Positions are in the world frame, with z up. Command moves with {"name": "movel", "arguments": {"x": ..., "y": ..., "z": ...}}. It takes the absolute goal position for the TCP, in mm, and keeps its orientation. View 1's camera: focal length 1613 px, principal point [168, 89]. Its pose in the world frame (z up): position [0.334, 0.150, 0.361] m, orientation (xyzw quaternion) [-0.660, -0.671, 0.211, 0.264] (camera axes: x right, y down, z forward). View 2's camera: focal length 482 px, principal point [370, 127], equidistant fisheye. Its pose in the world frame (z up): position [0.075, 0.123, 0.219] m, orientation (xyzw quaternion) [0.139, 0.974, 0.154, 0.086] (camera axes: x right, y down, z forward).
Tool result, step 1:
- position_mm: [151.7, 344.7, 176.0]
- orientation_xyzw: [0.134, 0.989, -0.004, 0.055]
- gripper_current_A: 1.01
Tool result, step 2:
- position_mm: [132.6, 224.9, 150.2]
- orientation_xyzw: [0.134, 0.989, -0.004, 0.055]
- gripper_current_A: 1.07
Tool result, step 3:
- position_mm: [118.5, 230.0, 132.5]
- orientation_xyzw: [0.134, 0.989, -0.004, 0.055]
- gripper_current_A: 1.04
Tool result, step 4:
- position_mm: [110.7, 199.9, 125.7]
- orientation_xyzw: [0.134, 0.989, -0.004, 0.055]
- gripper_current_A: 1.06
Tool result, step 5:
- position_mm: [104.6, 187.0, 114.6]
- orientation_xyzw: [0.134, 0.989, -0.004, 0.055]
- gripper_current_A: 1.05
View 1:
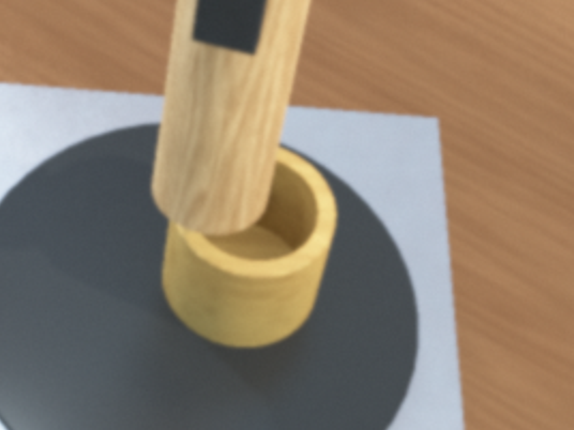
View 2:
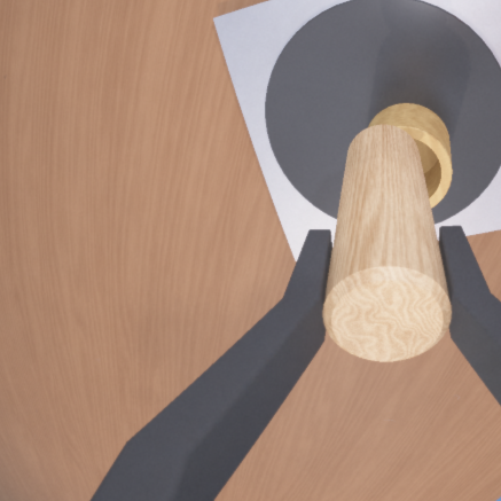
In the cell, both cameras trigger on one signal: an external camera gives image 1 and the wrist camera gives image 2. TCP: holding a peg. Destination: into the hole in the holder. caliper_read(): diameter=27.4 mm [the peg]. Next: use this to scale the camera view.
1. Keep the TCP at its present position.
{"name": "movel", "arguments": {"x": 104.6, "y": 187.0, "z": 114.6}}
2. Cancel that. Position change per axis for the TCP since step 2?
[-28.0, -37.9, -35.6]
